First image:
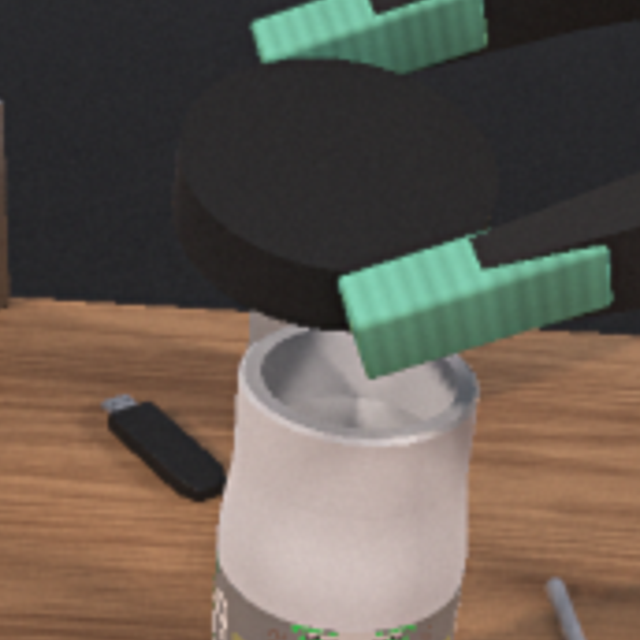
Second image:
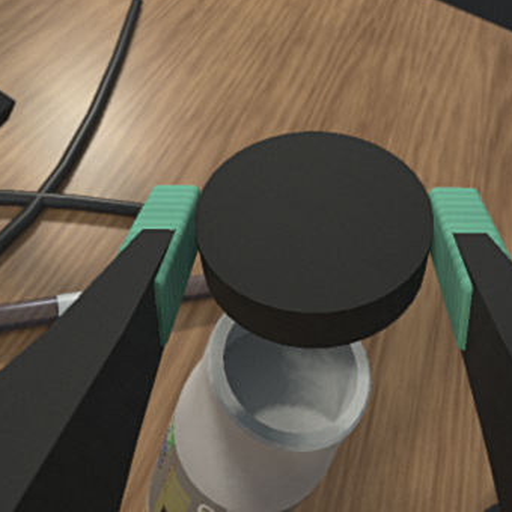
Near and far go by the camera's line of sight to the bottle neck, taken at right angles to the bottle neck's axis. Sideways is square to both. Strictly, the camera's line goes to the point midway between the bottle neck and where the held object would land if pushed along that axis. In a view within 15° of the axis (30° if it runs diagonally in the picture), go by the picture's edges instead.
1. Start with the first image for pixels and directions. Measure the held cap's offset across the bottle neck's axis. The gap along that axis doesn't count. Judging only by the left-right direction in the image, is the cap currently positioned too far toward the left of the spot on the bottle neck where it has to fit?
Yes

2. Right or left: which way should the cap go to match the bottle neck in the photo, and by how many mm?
Right, 7 mm

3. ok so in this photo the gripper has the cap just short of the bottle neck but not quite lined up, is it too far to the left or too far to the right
too far to the left

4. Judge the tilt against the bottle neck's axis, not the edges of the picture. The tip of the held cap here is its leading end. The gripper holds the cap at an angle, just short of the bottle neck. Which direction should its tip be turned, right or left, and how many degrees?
Right, 5 degrees

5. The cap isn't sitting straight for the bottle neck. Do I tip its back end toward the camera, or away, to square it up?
Away

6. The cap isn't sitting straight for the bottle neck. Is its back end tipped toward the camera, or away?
Toward

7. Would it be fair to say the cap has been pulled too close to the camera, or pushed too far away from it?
pulled

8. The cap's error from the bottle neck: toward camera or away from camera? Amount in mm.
Toward camera, 7 mm.

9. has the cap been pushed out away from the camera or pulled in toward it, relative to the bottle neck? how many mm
pulled in toward the camera, 7 mm
